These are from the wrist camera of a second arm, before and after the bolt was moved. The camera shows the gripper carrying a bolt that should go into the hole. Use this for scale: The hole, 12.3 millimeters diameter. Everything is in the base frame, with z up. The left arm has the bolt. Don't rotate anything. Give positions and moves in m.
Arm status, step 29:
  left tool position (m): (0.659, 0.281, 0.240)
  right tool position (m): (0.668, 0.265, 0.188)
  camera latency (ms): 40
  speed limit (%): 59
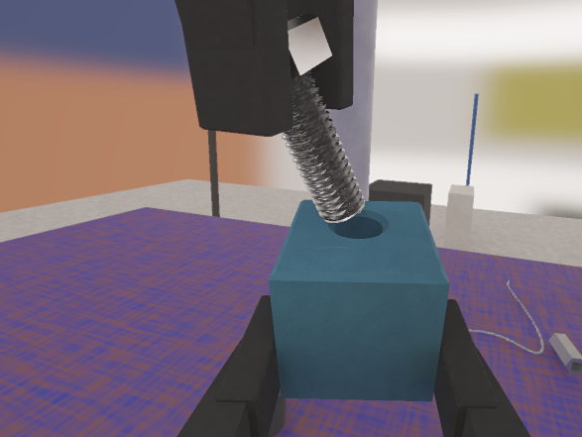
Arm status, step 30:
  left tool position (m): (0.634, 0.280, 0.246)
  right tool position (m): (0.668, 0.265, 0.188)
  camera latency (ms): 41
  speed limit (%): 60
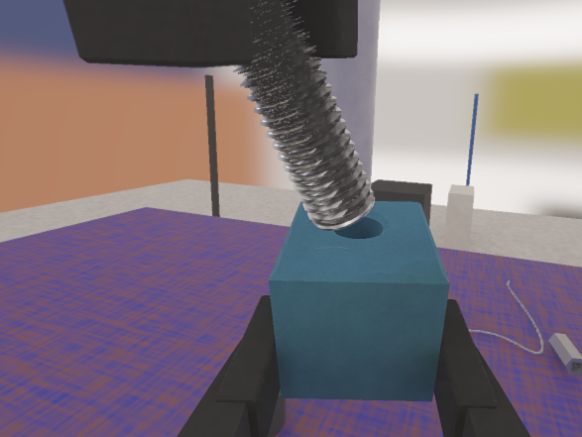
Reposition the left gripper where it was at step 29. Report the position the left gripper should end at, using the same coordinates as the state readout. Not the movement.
(0.659, 0.281, 0.240)
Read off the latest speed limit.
60%
